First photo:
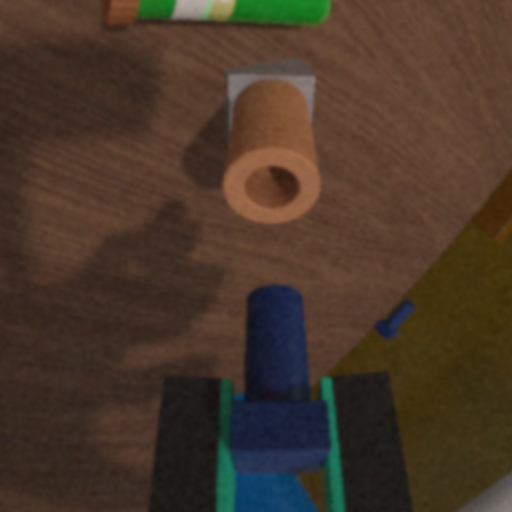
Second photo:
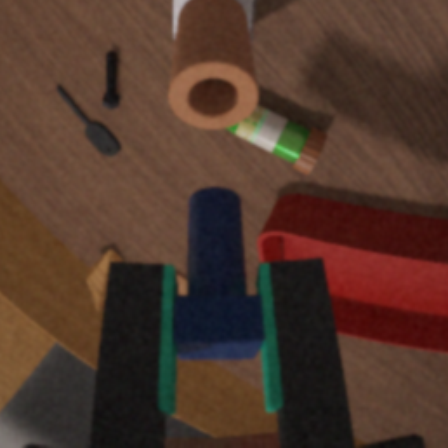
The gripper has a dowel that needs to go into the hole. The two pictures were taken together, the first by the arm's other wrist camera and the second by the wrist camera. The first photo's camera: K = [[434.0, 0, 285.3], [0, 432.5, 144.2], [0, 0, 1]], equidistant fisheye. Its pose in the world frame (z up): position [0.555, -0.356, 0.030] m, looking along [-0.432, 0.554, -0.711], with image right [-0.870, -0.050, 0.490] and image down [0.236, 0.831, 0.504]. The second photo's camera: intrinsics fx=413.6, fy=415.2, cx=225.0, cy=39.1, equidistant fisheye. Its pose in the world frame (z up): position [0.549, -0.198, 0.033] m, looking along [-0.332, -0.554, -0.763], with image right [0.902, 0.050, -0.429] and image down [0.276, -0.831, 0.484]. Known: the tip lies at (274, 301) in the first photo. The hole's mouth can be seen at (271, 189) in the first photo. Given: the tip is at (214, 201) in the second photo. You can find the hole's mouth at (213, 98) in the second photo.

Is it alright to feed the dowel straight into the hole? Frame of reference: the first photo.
Yes. It's lined up and straight, so guide it straight in.
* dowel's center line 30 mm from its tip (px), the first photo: (278, 434)
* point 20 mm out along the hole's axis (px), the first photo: (272, 242)
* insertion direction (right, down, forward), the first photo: [-0.03, -0.56, 0.83]
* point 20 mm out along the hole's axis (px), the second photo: (214, 149)
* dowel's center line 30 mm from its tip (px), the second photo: (217, 325)
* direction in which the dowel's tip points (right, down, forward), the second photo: [-0.03, -0.56, 0.83]
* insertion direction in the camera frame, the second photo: [-0.03, -0.56, 0.83]
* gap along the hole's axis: 37 mm
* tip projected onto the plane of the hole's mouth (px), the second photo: (212, 96)
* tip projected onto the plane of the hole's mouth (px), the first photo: (272, 191)

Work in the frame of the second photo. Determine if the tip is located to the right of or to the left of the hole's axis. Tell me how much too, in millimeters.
0 mm
